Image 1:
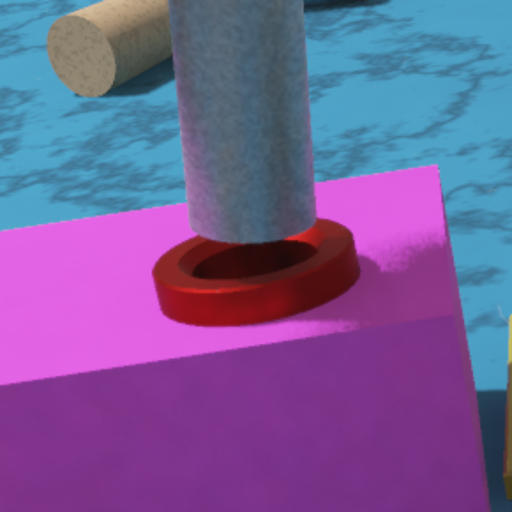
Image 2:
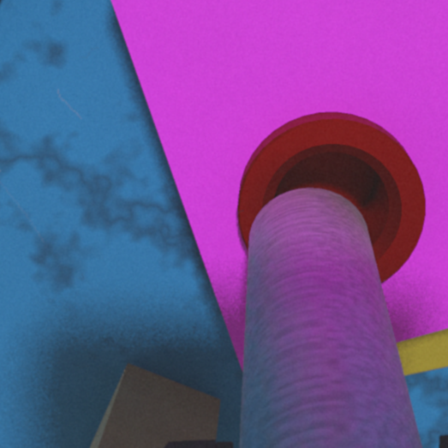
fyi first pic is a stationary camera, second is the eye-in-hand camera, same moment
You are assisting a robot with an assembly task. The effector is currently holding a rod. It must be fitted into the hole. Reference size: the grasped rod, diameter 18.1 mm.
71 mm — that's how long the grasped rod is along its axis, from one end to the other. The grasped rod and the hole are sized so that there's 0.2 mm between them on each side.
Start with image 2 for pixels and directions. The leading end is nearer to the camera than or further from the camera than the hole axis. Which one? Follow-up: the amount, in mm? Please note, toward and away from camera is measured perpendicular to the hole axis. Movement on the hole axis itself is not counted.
2.1 mm further
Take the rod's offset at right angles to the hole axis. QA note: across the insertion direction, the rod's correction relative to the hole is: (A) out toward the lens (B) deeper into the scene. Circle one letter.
A
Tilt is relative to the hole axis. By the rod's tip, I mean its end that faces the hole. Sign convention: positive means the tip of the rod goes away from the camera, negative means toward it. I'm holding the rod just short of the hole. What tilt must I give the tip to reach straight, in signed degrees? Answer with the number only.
8
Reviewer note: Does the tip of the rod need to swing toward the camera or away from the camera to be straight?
The tip needs to swing 8° away from the camera.
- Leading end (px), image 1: (253, 220)
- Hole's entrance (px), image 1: (252, 251)
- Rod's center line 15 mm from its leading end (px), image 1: (245, 118)
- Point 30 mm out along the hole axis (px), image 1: (208, 50)
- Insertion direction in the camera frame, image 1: [0.12, 0.88, 0.47]
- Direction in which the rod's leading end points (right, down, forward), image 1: [-0.01, 0.87, 0.49]
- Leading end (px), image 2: (308, 242)
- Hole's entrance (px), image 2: (331, 211)
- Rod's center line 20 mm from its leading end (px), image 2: (316, 318)
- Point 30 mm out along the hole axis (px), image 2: (349, 291)
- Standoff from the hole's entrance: 6.2 mm
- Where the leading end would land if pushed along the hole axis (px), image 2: (307, 228)
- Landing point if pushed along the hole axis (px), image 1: (261, 260)
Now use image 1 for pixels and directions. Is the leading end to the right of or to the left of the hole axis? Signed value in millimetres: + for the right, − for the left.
+1.0
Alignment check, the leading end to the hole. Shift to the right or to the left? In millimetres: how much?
1.0 mm left
